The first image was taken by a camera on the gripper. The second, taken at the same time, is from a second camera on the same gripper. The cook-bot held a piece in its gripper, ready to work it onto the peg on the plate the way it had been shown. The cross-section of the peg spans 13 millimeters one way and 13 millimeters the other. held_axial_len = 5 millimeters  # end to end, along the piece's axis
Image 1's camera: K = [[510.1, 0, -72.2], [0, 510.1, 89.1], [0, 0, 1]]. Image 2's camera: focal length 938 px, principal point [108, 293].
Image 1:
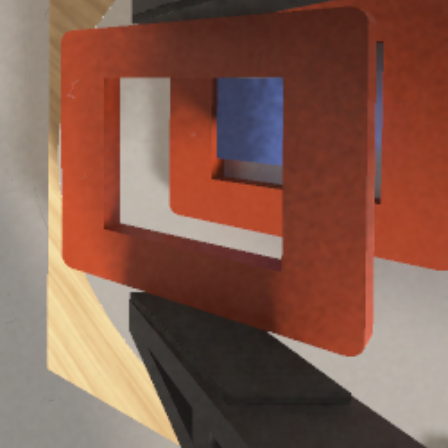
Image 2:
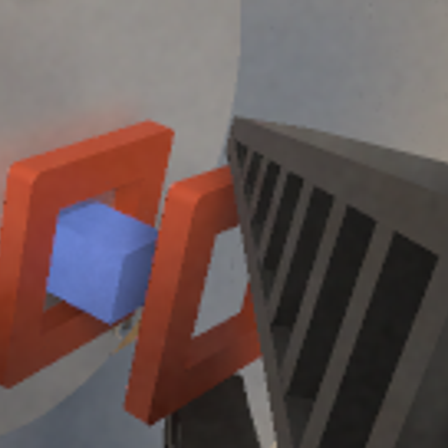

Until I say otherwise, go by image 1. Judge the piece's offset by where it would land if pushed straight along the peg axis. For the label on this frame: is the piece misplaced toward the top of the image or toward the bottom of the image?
Bottom
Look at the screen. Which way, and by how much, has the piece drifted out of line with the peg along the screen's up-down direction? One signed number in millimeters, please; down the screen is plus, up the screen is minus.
+4 mm
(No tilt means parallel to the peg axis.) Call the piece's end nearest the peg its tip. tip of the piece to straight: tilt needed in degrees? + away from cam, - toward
-4°
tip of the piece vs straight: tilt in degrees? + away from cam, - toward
+4°
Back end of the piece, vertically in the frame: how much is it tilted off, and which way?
2°, down
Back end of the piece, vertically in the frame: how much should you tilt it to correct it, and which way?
2°, up
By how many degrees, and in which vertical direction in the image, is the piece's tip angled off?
2° up
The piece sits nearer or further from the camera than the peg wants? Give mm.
Further, 5 mm.
